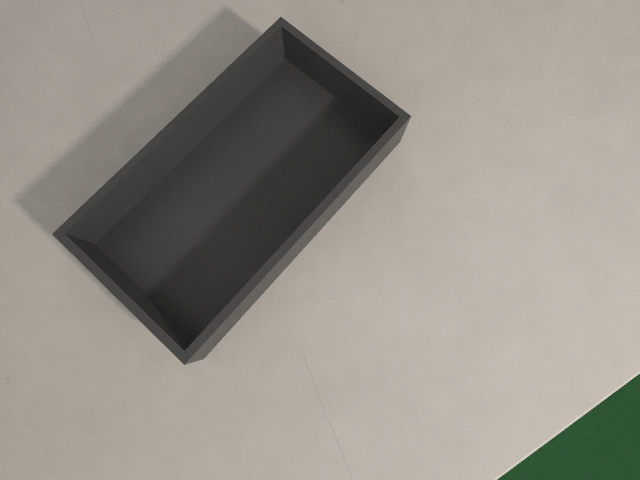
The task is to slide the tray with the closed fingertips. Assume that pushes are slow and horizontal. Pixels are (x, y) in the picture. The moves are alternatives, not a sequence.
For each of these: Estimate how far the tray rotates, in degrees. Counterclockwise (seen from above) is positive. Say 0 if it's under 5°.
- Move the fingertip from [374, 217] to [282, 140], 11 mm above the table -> 32
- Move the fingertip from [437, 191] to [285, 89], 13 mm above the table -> 39
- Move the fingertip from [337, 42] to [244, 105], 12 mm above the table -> 19
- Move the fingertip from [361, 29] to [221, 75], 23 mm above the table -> 26
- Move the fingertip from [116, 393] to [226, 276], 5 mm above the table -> 15
